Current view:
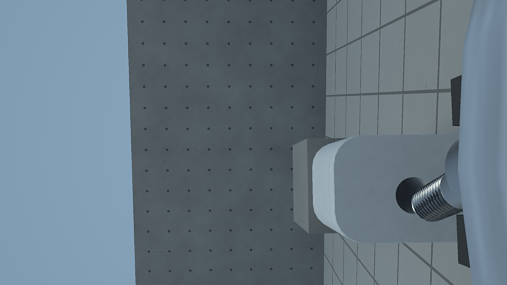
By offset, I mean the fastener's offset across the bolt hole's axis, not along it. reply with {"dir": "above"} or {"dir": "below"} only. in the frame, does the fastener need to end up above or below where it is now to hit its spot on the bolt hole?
{"dir": "above"}
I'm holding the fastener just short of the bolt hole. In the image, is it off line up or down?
down
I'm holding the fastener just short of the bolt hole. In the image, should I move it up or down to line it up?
up
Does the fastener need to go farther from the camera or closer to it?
Farther from the camera, by 1.2 mm.
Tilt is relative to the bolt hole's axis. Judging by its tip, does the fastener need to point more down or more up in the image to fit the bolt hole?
up
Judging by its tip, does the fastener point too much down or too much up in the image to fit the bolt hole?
down
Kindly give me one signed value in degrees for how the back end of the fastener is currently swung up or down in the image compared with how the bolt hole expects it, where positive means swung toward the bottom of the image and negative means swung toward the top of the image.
-15.9°
